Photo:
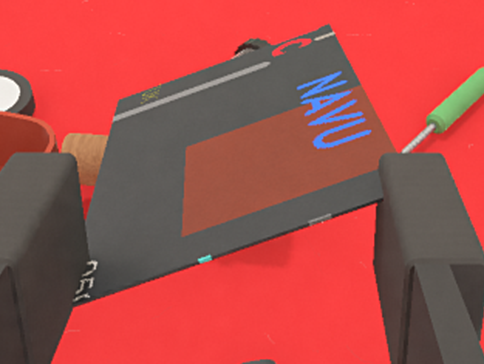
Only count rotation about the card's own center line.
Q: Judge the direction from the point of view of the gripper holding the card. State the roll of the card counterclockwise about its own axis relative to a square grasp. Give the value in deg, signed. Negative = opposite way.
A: 18.9
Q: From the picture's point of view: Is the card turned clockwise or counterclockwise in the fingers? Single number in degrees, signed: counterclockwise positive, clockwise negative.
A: 18.9
